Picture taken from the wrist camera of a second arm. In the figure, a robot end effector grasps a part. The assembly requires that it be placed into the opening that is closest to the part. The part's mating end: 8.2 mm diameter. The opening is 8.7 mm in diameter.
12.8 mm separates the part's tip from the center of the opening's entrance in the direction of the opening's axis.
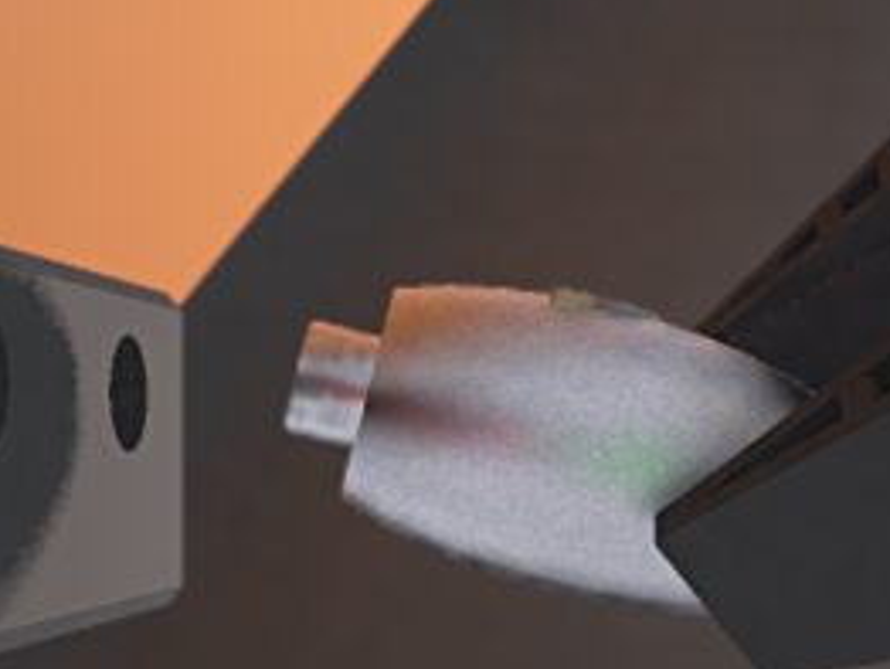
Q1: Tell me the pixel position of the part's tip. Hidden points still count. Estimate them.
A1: [298, 375]
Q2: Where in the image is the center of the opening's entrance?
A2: [129, 393]
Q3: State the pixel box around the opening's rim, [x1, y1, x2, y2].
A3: [109, 334, 147, 452]
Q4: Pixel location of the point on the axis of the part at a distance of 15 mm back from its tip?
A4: [500, 428]
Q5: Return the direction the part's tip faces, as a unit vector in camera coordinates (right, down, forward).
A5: [-0.96, -0.25, -0.08]
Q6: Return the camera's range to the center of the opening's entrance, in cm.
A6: 13.5 cm
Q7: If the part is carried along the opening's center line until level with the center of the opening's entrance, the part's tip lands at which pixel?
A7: [126, 376]
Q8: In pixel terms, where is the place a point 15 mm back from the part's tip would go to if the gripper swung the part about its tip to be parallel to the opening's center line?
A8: [505, 375]
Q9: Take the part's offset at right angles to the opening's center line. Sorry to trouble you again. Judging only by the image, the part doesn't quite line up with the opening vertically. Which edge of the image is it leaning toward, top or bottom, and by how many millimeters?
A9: Top, 1.2 mm
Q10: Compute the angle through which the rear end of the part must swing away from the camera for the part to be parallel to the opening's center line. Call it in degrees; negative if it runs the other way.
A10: -10.1
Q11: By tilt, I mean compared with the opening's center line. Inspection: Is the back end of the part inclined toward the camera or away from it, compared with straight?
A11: The back end is inclined 10.1° away from the camera.
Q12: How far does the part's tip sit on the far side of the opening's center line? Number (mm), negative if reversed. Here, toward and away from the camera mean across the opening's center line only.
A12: -0.6
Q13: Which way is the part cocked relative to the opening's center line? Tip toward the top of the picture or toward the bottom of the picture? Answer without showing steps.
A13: up
